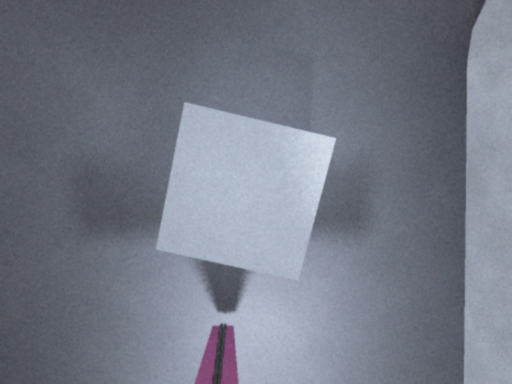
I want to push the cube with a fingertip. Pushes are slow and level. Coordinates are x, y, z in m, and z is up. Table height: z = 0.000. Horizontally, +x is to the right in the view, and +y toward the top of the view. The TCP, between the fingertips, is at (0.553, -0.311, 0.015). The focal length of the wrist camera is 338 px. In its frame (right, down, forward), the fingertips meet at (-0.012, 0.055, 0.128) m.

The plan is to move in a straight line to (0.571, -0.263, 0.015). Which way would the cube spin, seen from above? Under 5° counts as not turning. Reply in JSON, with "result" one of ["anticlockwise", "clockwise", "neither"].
{"result": "anticlockwise"}

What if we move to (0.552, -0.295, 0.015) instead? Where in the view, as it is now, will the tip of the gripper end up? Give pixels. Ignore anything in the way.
(220, 297)

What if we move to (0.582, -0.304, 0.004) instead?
(296, 305)
